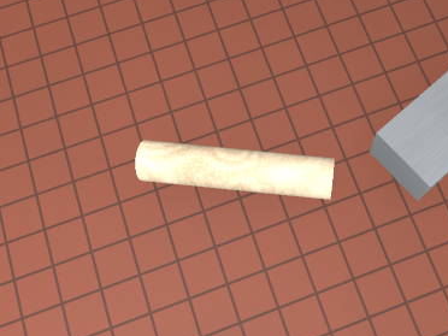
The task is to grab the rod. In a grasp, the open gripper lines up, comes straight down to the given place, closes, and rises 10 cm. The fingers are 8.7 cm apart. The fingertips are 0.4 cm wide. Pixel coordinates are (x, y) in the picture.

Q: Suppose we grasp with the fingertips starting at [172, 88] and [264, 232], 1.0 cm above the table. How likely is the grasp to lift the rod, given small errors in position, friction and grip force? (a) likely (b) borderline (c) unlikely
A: b
